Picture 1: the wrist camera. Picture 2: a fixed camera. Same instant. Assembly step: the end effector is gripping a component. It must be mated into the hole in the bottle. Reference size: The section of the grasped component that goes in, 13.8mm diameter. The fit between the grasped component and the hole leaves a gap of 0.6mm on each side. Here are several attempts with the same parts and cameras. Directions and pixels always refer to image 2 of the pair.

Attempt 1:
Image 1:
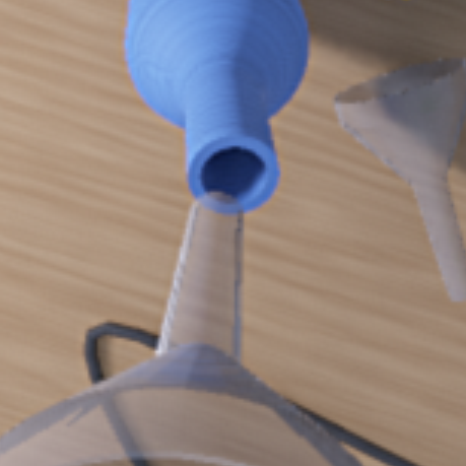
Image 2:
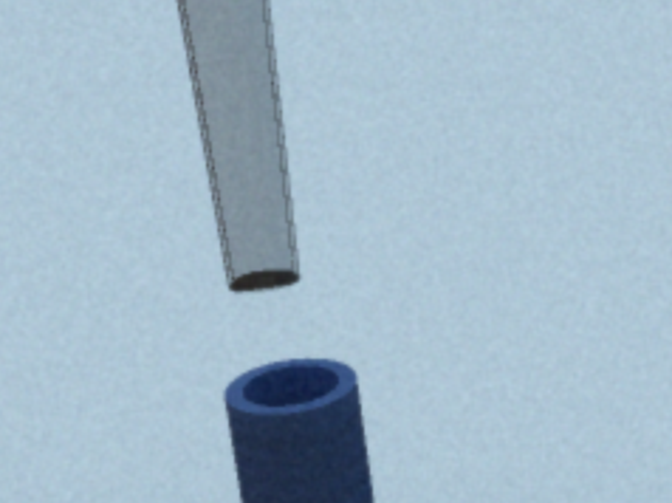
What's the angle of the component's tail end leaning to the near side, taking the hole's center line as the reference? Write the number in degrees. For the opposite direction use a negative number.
-7

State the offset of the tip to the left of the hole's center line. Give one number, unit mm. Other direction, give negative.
2

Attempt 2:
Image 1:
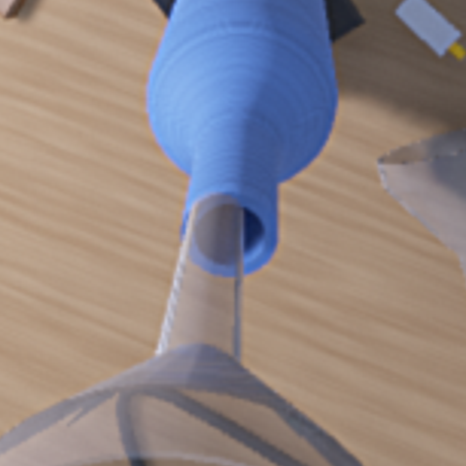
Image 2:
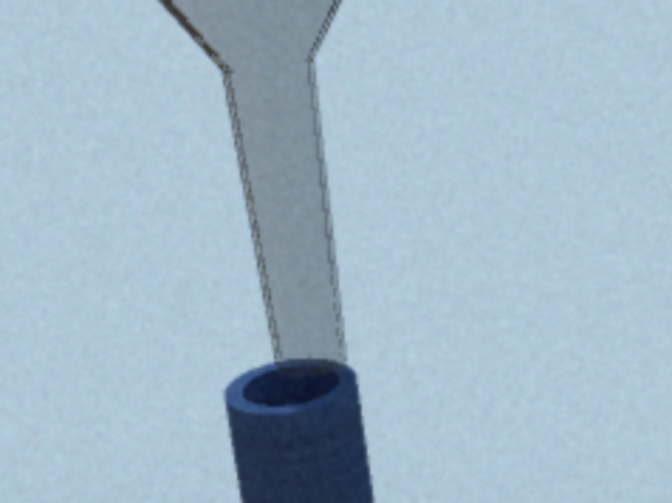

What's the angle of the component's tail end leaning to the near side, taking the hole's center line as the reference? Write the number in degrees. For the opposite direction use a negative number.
0

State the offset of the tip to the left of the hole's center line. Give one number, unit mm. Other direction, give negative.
-4

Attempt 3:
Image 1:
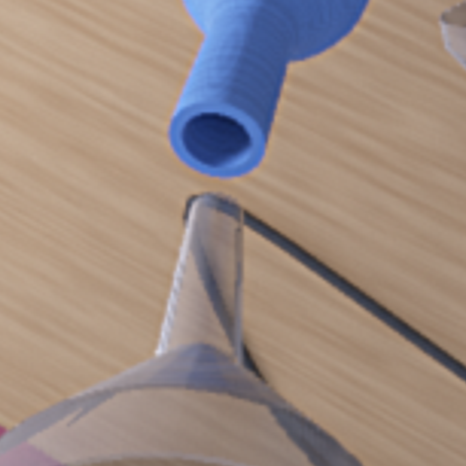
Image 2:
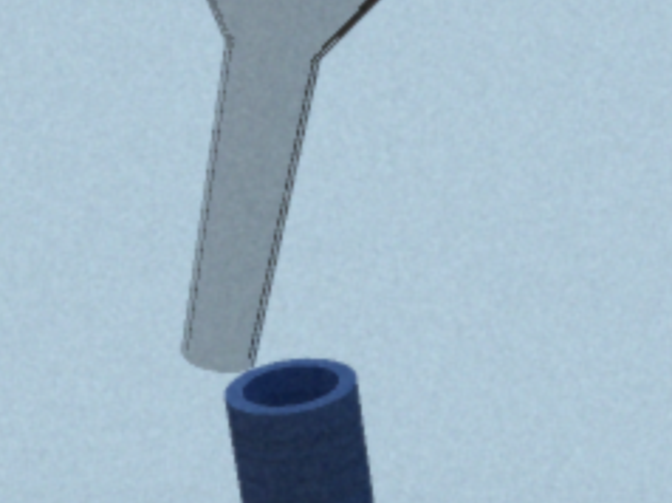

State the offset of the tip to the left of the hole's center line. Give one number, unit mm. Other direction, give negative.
10
